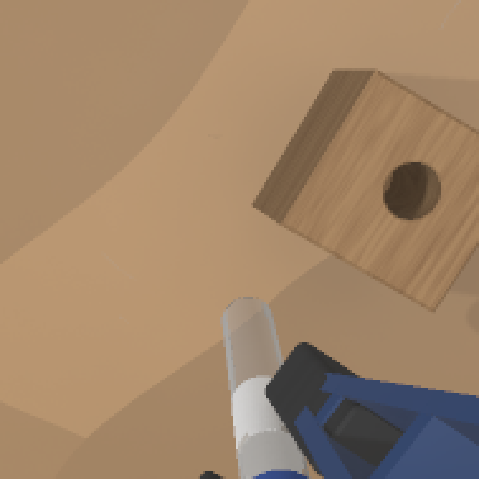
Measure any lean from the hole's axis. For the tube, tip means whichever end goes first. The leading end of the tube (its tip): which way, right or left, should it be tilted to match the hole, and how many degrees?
Left, 5.5°
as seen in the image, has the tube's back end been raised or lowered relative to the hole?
it's been lowered.
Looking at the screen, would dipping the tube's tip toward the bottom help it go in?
Yes
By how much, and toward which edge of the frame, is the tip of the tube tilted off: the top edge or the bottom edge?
9.4° toward the top edge
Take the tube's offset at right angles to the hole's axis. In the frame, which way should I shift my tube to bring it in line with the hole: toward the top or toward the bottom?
top
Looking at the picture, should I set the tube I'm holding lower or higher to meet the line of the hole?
higher
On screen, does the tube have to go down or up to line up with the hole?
Up
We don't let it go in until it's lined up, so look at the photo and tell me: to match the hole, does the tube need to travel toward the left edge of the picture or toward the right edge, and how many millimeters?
Toward the right edge, 36.2 mm
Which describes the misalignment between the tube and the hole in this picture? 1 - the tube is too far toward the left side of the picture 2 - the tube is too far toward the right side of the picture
1
